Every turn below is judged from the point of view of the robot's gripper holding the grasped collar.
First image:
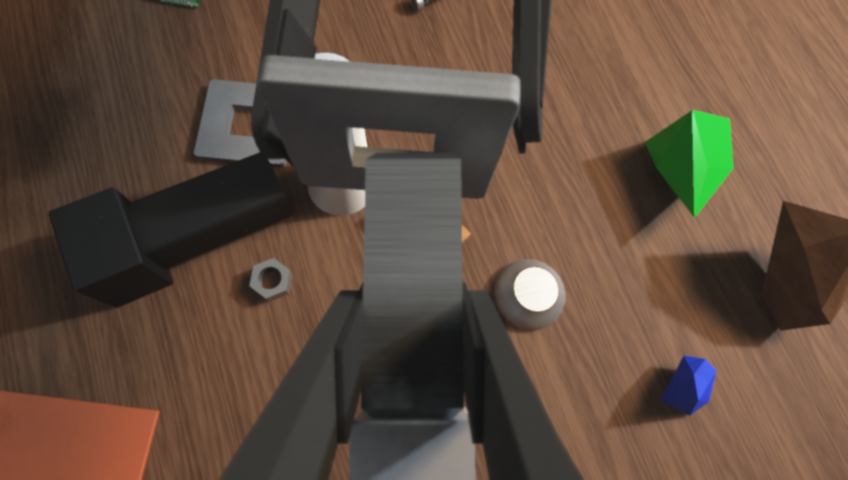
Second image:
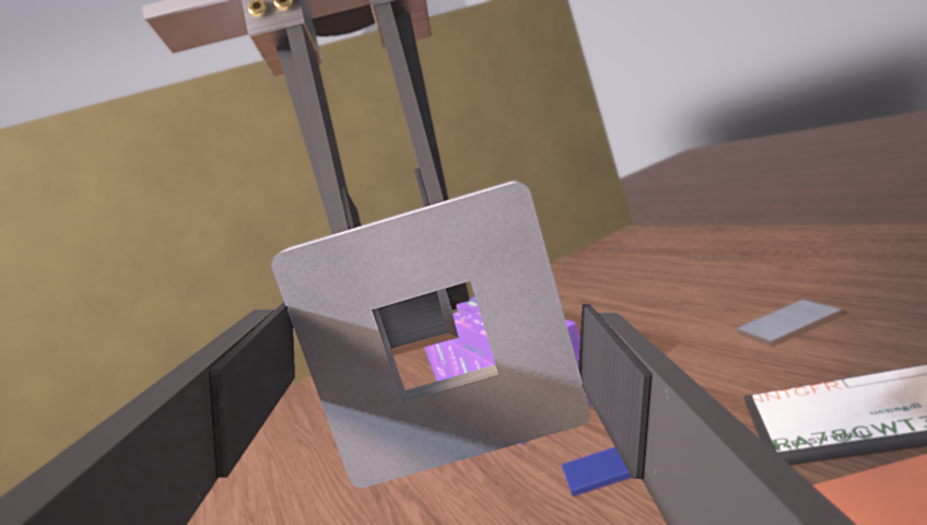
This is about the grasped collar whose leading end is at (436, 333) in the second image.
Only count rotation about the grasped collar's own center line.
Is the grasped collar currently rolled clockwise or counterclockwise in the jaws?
Counterclockwise
